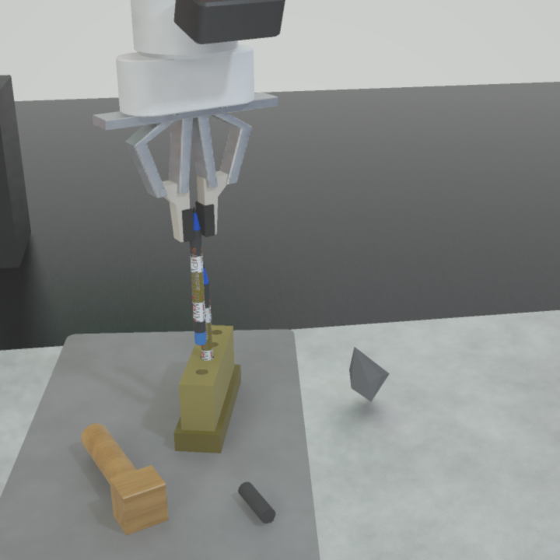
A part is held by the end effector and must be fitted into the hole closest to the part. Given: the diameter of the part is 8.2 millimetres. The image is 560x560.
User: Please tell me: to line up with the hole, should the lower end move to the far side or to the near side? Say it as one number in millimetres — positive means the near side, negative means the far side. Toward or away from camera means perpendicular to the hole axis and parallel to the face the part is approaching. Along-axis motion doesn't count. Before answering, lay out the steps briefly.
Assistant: Lower end at x=200, y=343, hole at x=202, y=371
Gap along the axis ≈ 22.2 mm
Pushed straight in, it lands at x=202, y=371
Its miss has a component of 0.0 px to the near side
Scale that way ≈ 0.69 px/mm
Offset = 0.0 / 0.69 = 0.0 mm
Final answer: 0.0
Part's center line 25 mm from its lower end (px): x=199, y=311
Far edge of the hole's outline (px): x=201, y=368
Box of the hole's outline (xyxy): [195, 368, 208, 374]
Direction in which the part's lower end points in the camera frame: [0.01, 0.92, 0.39]
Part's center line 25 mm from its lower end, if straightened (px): x=199, y=311
